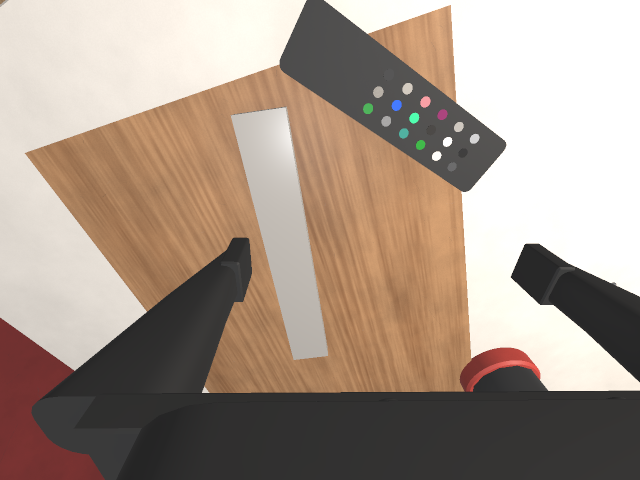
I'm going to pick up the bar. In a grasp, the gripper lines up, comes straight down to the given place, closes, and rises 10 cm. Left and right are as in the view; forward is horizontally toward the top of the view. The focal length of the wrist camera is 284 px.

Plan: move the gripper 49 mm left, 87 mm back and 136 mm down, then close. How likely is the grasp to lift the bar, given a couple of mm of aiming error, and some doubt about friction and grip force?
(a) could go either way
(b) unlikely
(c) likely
a
